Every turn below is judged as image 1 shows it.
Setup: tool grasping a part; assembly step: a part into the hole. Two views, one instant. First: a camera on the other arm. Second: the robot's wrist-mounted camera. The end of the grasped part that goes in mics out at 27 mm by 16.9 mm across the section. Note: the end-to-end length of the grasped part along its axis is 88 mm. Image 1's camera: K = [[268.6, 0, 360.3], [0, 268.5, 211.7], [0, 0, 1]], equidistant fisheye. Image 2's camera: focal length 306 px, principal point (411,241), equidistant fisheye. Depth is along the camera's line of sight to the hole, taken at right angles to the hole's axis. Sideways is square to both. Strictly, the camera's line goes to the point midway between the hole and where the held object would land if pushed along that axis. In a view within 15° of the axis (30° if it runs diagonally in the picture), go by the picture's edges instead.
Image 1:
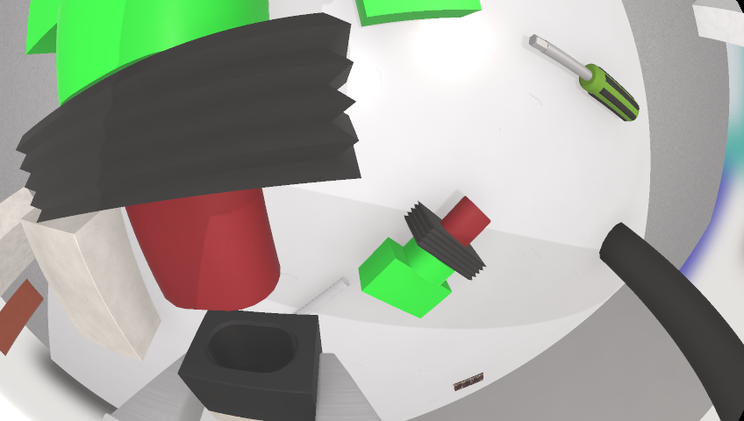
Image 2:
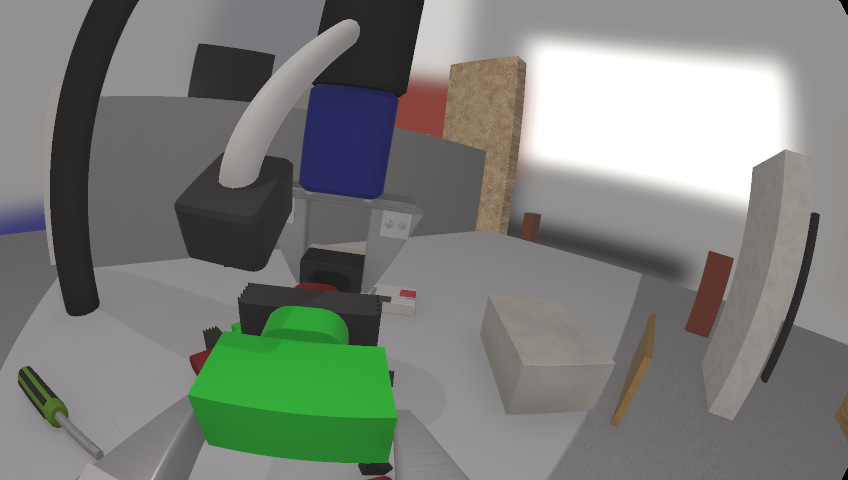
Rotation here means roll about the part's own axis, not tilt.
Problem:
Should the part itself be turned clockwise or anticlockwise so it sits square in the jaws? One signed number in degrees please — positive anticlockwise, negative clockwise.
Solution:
7

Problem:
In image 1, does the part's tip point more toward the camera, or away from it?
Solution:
Away

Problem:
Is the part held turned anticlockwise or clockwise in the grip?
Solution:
Clockwise
